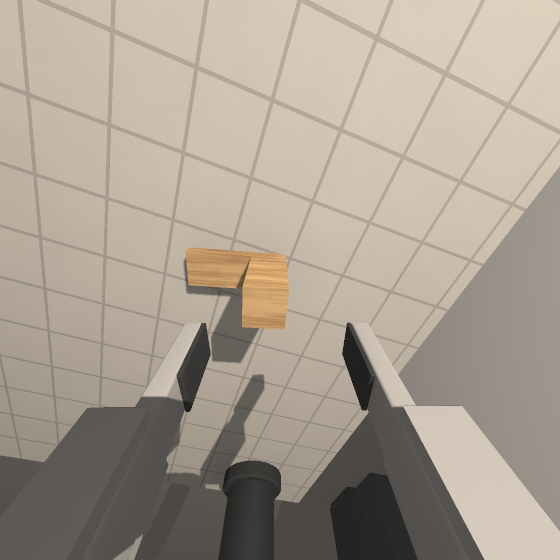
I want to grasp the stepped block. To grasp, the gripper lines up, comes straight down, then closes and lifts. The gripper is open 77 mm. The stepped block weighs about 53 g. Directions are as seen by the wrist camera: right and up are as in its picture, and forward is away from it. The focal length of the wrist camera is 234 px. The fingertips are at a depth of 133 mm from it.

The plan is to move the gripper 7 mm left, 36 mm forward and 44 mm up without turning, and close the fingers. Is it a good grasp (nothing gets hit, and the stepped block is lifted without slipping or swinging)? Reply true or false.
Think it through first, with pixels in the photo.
Open fingertips: (213, 265) and (320, 265)
Their height above the table: 47 mm
Way in: clear.
The fingers overlap it by 22 mm from their tips.
Width at the pads: 30 mm
Once gripped, the pads press on it head-on.
Weight: about 53 g
Center of mass: (254, 281), 18 mm horizontally from the middle of where it's gripped
The pads can hold that.
Answer: true
